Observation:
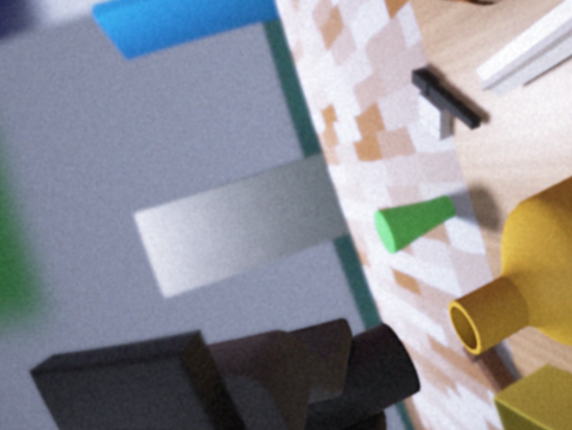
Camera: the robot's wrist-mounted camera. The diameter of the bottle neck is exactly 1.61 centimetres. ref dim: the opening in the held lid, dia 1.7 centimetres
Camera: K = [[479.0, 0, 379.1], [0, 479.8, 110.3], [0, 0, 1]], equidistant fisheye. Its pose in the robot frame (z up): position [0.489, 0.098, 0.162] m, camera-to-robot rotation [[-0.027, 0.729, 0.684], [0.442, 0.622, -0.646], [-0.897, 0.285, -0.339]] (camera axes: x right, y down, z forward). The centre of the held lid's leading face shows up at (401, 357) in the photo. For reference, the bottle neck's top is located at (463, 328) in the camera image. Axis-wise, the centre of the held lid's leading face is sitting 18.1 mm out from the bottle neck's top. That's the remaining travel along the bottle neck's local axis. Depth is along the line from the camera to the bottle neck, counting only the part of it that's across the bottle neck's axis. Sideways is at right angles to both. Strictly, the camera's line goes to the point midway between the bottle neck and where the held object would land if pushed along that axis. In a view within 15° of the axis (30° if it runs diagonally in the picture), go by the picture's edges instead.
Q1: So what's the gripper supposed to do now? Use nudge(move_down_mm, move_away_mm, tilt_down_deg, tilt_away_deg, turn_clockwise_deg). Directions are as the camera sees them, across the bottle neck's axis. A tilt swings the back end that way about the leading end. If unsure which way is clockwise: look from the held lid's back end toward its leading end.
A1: nudge(0.4, -0.1, -1, 1, 0)
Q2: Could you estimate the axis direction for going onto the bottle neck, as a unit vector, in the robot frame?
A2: [0.00, 0.00, -1.00]
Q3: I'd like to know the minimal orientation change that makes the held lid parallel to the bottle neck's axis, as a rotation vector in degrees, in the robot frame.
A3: [1, 1, 0]
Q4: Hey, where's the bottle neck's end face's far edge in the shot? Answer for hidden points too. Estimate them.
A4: (455, 332)
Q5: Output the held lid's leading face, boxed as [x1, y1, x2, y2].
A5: [381, 321, 421, 392]
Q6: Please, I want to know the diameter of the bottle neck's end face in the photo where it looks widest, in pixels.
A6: 59 px
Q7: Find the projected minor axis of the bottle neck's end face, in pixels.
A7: 20 px
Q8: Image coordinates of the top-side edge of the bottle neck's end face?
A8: (449, 302)
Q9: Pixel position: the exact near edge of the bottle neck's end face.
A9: (473, 323)
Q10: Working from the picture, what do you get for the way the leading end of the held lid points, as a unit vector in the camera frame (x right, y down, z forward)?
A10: [0.89, -0.29, 0.36]
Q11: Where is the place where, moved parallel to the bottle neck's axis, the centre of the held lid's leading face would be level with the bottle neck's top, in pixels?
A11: (462, 327)
